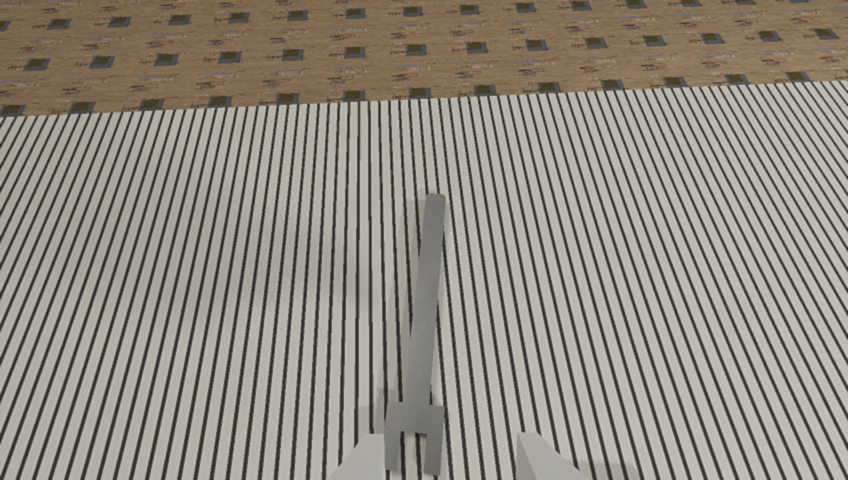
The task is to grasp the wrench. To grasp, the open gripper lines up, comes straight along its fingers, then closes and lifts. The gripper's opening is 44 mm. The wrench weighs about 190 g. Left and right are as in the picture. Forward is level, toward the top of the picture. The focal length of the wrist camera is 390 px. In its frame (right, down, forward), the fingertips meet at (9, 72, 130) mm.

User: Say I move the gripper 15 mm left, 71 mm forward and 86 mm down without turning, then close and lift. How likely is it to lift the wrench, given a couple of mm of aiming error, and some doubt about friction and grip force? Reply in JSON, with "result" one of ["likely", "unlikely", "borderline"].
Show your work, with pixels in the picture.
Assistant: Open fingertips: (376, 316) and (448, 315)
Their height above the table: 11 mm
Way in: clear.
The fingers overlap it by 3 mm from their tips.
Width at the pads: 14 mm
Once gripped, the pads press on it about 5° from head-on.
Weight: about 190 g
Center of mass: (423, 325)
The pads can hold that.
Answer: {"result": "likely"}

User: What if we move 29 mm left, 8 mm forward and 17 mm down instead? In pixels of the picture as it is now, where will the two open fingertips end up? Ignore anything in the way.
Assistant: (314, 430) and (429, 429)

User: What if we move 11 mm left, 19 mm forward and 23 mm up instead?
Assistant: (345, 387) and (491, 386)
